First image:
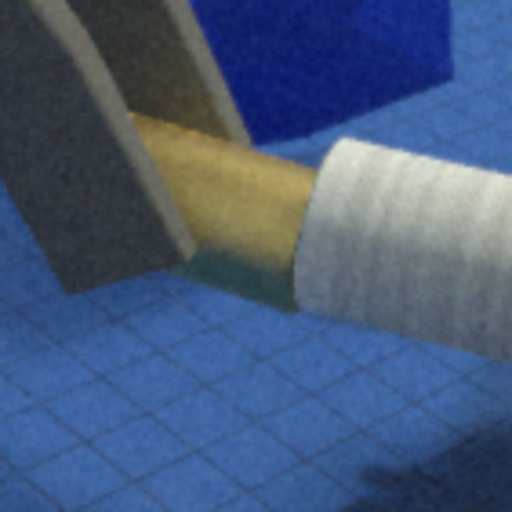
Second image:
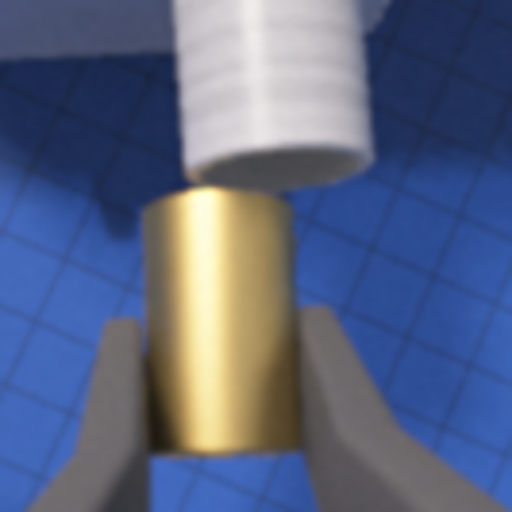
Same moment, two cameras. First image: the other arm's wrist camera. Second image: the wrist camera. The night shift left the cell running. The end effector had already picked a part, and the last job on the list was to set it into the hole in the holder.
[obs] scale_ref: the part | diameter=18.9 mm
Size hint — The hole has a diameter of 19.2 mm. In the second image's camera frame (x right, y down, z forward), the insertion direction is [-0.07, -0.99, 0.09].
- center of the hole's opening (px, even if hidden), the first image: [323, 224]
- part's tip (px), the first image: [314, 245]
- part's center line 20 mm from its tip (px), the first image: [176, 200]
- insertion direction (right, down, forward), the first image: [0.95, 0.21, -0.23]
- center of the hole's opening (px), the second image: [279, 171]
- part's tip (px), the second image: [218, 212]
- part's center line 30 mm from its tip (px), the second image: [224, 452]
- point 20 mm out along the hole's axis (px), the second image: [292, 338]
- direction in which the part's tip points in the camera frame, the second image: [-0.03, -0.99, 0.14]
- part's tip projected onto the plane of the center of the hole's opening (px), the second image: [217, 190]
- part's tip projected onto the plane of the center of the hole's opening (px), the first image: [335, 250]

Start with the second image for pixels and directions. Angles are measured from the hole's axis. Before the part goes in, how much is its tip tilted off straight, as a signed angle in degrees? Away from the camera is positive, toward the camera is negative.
+3°

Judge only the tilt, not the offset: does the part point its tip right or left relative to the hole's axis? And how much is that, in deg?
right, 2 degrees

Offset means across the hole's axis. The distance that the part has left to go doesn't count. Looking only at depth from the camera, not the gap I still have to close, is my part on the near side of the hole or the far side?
It's on the far side.
